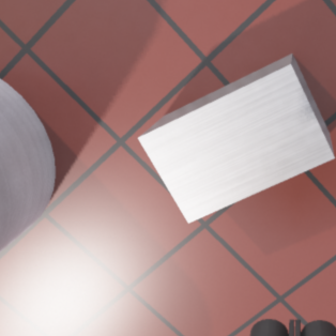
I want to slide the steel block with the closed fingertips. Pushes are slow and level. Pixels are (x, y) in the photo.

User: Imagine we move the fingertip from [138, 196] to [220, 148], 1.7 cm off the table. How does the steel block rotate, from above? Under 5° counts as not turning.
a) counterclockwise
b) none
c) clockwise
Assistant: b

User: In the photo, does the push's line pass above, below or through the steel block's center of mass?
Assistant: Through it

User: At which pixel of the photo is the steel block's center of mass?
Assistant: [242, 135]

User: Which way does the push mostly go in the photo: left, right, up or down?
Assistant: right
